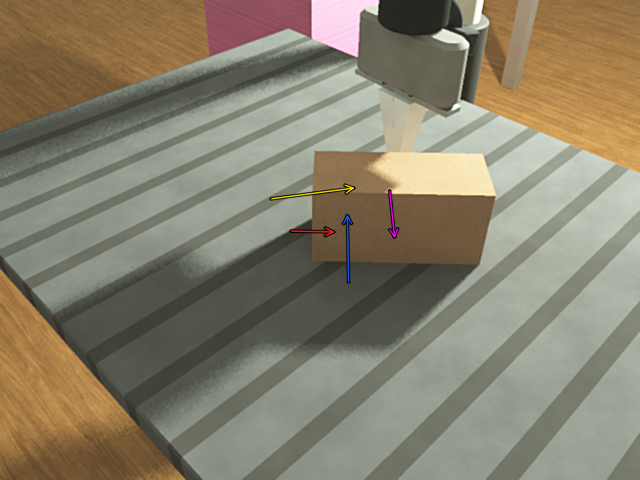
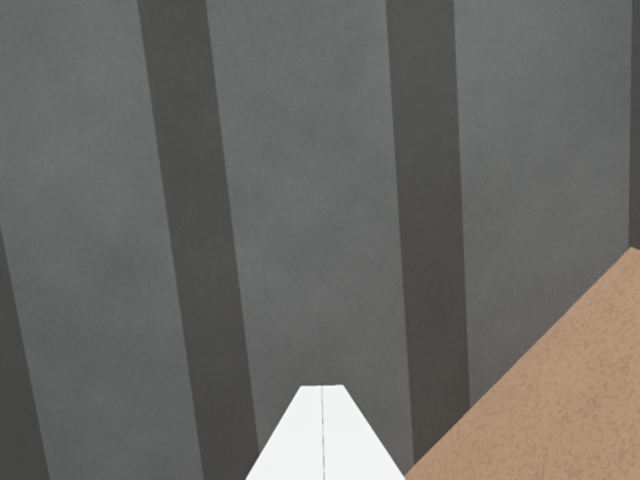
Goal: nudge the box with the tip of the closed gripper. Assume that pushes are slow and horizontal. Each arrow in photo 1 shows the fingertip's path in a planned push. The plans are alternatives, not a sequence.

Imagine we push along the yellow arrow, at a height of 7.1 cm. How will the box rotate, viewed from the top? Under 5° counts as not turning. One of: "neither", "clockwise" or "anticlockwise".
neither

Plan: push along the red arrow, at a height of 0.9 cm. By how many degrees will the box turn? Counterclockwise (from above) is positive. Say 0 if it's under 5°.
0

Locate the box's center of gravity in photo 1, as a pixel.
[397, 207]
